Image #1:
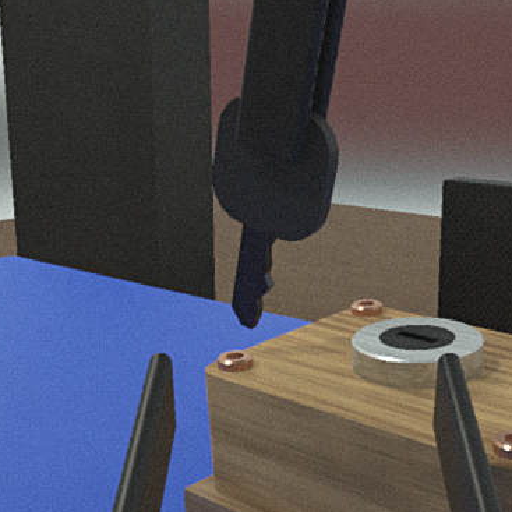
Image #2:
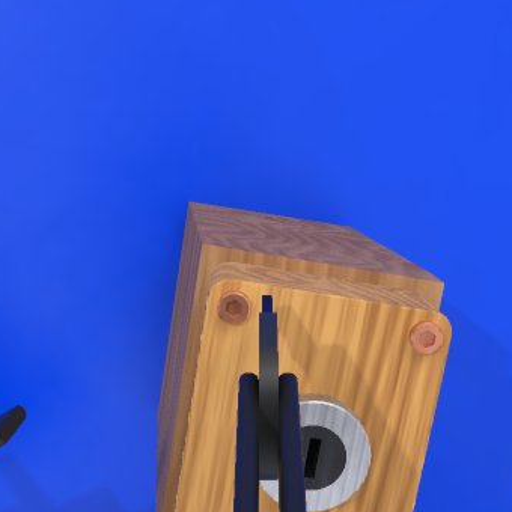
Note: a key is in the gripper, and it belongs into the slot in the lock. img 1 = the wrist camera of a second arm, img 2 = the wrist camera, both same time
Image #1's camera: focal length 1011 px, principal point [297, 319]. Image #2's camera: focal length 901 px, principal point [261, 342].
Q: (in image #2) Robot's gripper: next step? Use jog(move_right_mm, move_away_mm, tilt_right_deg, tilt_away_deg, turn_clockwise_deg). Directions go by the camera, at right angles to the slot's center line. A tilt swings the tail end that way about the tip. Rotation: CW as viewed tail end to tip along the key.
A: jog(1.6, 33.1, 5, -14, 10)
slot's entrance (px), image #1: [417, 337]
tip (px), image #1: [248, 325]
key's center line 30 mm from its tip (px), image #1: [270, 182]
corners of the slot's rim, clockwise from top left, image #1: [394, 334], [402, 331], [440, 339], [432, 343]
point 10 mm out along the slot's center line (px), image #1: [416, 285]
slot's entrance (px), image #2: [312, 458]
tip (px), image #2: [266, 307]
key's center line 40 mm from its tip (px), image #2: [268, 418]
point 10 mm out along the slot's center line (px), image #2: [316, 476]
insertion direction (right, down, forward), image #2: [-0.04, -0.23, 0.97]
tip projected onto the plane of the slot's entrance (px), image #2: [266, 306]
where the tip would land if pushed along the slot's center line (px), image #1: [249, 328]

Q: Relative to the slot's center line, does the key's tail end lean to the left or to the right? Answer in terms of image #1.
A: right

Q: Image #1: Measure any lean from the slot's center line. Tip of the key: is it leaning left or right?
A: Left.
